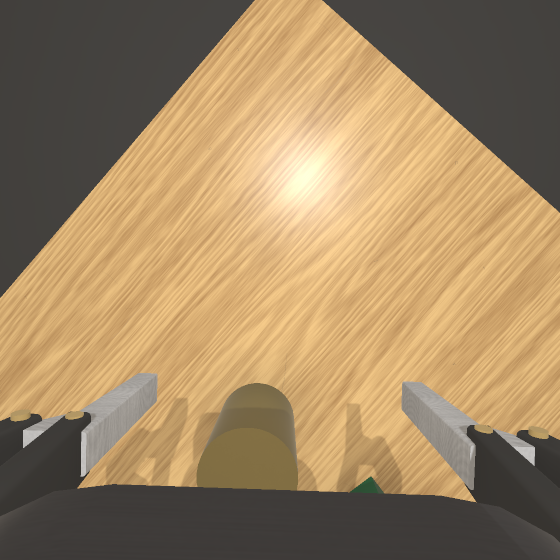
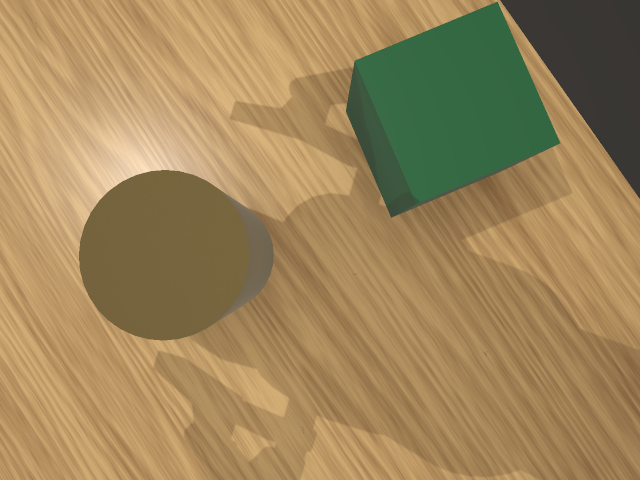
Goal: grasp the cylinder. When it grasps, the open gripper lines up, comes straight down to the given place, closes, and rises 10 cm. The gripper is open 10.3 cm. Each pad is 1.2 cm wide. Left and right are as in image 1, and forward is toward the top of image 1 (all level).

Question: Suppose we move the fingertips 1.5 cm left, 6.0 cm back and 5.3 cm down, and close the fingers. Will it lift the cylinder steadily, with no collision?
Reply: Yes

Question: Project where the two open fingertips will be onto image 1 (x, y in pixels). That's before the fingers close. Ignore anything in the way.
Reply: [163, 461] and [343, 467]

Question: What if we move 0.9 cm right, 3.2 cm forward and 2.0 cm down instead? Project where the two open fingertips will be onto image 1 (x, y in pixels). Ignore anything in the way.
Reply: [189, 307] and [406, 314]

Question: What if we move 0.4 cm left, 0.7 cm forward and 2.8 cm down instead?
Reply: [169, 355] and [375, 362]

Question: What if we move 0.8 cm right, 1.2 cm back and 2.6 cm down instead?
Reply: [192, 393] and [400, 400]

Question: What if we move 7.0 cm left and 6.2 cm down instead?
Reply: [76, 353] and [249, 358]
